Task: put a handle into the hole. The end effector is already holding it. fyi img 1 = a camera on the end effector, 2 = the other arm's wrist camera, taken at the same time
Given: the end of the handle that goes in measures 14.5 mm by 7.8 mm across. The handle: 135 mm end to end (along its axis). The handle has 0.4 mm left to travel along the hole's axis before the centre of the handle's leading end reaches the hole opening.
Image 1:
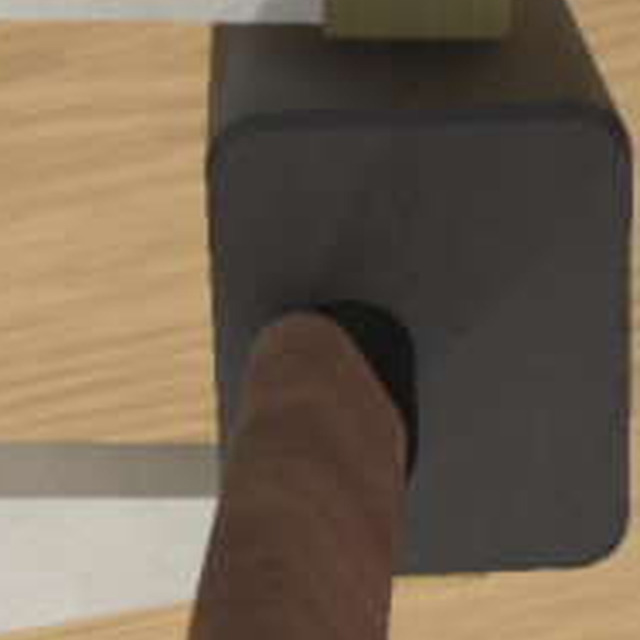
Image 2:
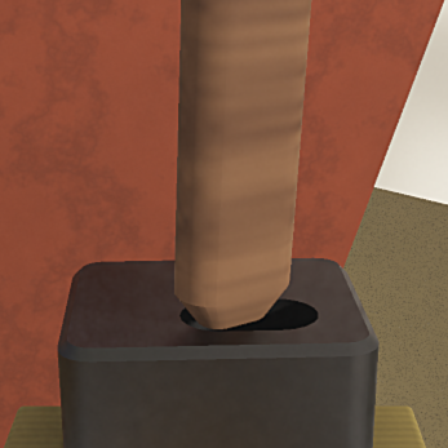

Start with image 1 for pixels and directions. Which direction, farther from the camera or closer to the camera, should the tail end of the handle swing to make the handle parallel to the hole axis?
closer
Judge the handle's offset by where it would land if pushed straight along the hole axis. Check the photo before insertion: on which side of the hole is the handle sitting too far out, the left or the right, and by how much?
The left, 1.2 mm
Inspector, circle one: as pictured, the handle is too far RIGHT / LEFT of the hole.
Left
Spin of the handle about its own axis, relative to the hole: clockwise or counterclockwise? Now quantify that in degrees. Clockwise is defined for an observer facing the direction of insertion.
30° counterclockwise
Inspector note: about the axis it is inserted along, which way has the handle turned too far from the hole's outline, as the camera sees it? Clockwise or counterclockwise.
counterclockwise
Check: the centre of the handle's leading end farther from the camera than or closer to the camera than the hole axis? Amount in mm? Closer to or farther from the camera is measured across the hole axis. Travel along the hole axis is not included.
2.4 mm closer
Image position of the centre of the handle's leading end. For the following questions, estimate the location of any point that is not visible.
(332, 379)
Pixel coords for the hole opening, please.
(351, 405)
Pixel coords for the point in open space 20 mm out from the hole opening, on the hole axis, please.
(361, 510)
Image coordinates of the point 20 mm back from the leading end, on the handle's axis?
(313, 493)
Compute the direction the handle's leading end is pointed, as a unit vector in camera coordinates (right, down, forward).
[0.06, -0.41, 0.91]
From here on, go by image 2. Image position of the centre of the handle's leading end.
(230, 316)
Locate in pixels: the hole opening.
(249, 314)
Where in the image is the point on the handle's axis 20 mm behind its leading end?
(239, 154)
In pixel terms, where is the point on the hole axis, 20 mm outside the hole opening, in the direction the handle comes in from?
(250, 150)
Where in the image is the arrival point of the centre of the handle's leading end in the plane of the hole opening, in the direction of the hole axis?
(230, 319)
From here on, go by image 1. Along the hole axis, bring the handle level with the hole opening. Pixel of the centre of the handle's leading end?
(331, 377)
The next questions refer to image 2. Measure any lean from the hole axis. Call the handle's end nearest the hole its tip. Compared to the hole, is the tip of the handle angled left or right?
Left.
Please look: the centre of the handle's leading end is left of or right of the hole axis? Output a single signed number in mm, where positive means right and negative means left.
-2.2
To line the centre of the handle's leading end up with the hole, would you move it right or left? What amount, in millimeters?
2.2 mm right
